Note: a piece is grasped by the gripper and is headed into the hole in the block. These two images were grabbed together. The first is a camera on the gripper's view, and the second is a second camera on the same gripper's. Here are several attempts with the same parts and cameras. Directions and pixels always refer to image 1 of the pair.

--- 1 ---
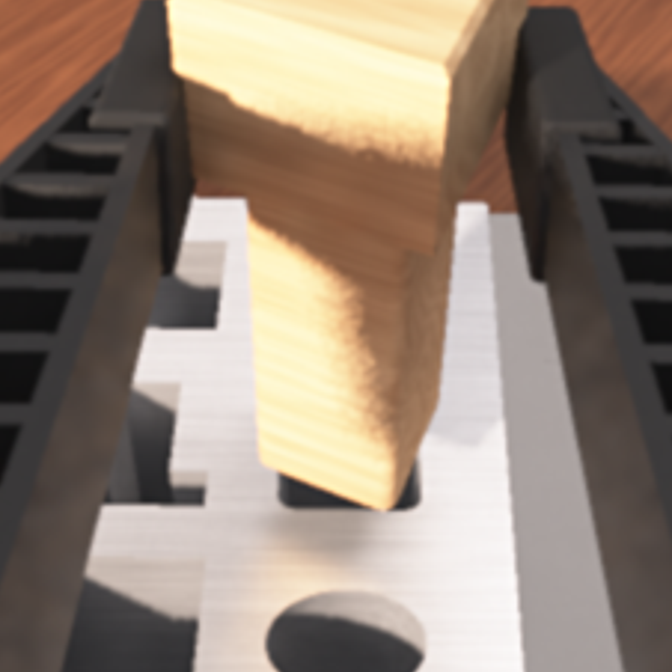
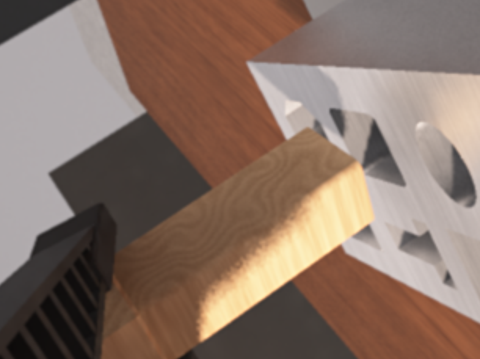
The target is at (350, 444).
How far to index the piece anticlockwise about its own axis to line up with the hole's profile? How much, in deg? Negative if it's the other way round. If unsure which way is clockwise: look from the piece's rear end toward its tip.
22
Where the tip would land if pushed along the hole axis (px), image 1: (350, 468)
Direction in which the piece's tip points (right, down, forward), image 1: [-0.03, 0.77, 0.64]

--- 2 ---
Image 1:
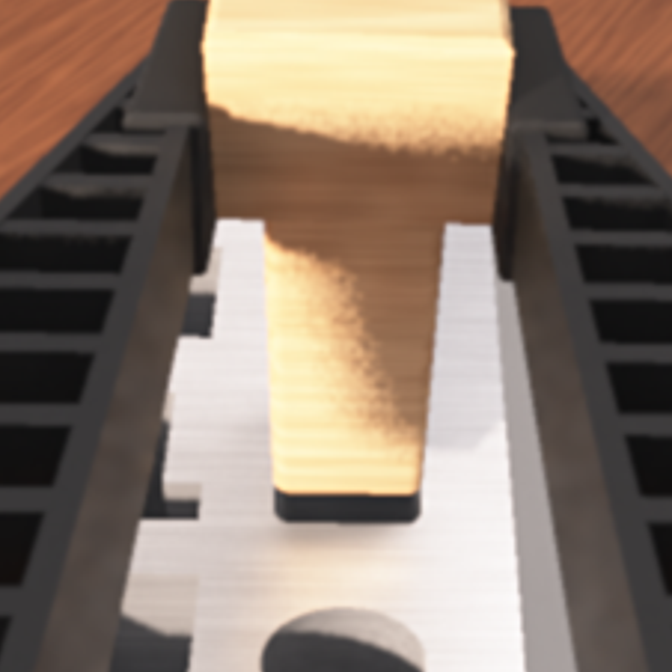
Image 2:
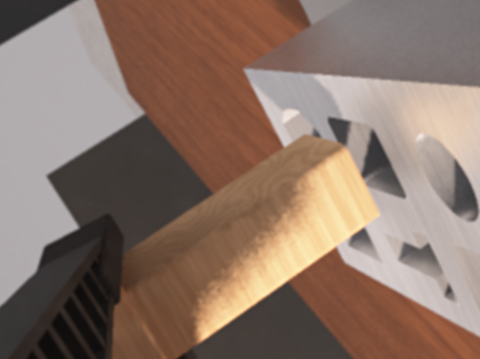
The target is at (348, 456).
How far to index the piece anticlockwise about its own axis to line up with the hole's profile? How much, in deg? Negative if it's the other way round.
0
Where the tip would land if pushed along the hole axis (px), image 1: (348, 456)
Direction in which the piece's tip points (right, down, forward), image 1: [-0.03, 0.77, 0.64]

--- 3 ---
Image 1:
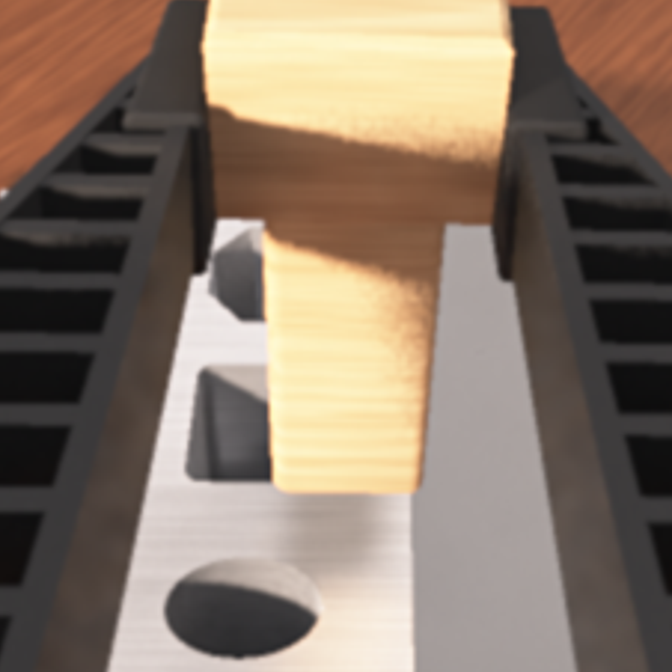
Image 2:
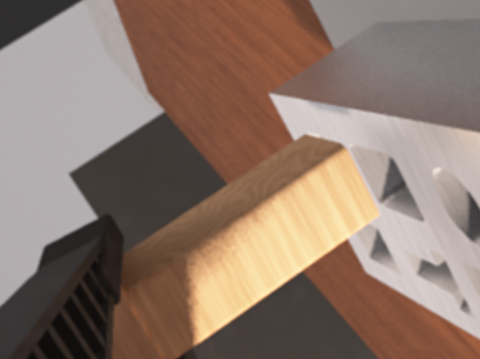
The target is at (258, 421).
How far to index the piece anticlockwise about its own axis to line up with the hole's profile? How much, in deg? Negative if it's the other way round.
0
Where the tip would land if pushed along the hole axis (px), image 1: (350, 481)
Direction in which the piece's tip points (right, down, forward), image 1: [-0.03, 0.77, 0.64]

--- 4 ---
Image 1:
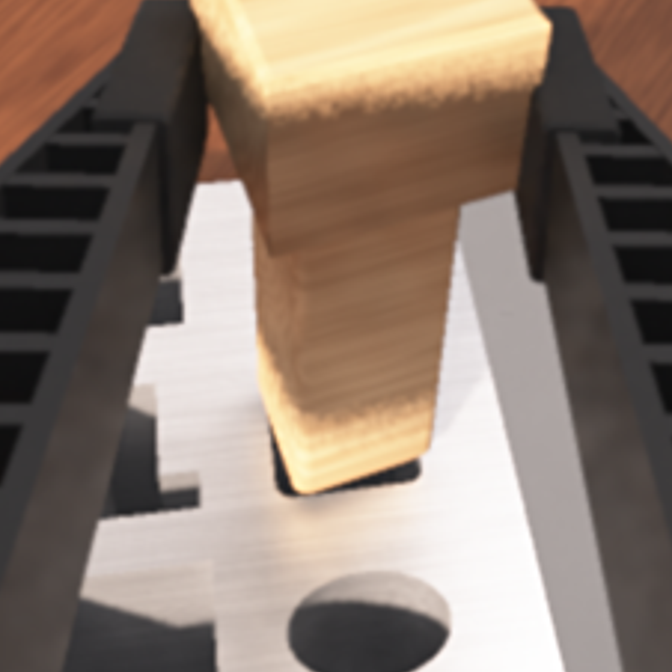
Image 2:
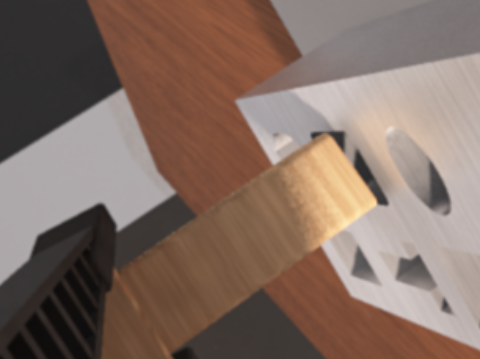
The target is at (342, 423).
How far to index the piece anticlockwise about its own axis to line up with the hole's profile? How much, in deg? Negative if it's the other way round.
-12
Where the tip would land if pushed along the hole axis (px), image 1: (343, 423)
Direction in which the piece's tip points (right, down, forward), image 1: [-0.04, 0.74, 0.67]

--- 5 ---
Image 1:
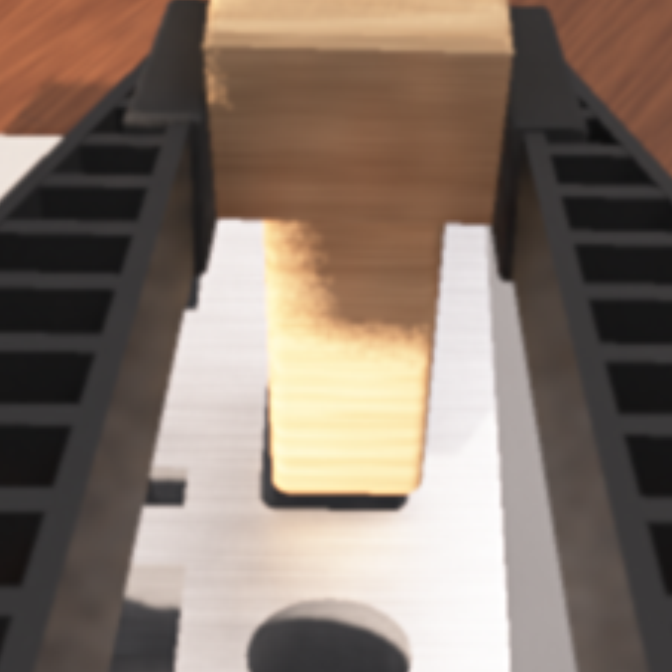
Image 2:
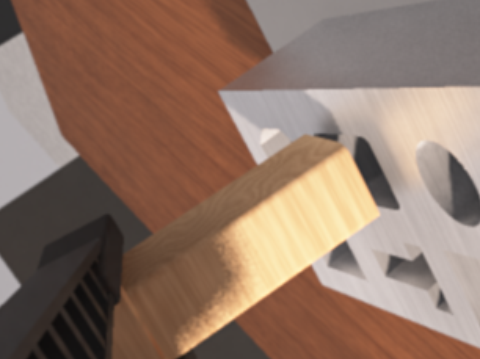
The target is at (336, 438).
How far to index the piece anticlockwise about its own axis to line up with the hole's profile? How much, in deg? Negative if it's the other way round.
0
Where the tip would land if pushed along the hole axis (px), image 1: (349, 438)
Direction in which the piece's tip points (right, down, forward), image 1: [-0.03, 0.77, 0.64]
